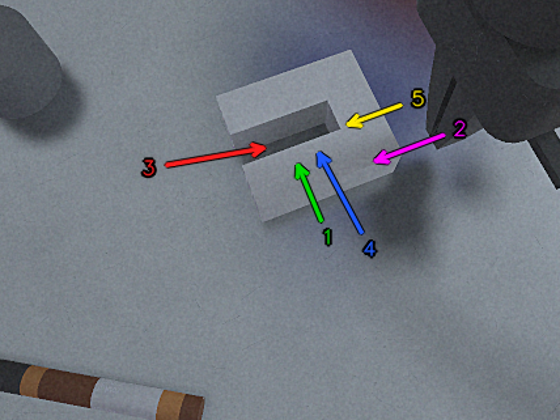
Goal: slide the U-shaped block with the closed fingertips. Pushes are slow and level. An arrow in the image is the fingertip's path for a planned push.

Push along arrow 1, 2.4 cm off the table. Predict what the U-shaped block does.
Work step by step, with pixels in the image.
The push goes from [321, 220] to [298, 165].
In the image, it goes mostly up.
The center of mass is at [311, 133].
The push's line passes left of the center of mass.
Pushing up, left of the center of mass, turns it clockwise.
Answer: It slides, and turns clockwise by about 5° (seen from above).
